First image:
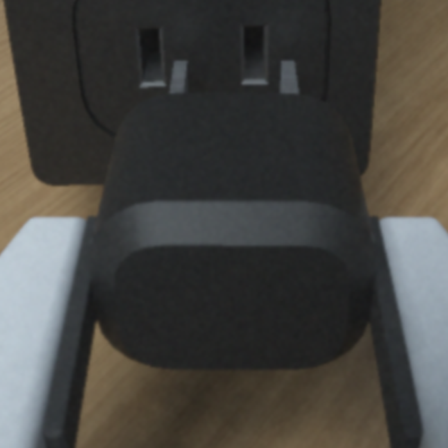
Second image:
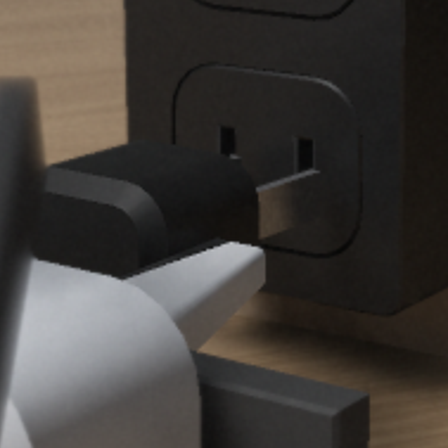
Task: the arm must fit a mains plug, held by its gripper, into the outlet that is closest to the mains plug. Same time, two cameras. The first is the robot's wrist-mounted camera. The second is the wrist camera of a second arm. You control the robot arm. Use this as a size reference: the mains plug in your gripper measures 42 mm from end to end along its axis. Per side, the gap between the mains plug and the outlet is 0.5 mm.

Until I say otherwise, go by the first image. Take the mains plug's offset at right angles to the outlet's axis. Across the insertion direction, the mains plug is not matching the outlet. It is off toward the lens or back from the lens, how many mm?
Back from the lens, 2.2 mm.
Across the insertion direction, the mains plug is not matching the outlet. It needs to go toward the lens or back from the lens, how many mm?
Toward the lens, 2.2 mm.
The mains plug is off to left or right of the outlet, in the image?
Right
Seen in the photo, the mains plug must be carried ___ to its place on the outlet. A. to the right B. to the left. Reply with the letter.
B
